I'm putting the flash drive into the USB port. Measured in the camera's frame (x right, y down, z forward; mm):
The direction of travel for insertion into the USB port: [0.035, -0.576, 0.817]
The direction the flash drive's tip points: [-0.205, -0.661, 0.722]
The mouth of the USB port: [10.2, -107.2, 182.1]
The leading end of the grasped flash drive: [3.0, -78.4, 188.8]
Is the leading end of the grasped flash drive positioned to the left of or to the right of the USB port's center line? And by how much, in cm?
left, 0.7 cm

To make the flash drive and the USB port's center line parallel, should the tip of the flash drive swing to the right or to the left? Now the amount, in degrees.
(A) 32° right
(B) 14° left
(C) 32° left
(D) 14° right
D

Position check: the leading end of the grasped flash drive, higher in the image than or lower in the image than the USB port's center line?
lower

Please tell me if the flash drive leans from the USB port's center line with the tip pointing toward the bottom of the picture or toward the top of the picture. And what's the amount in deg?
up, 7°
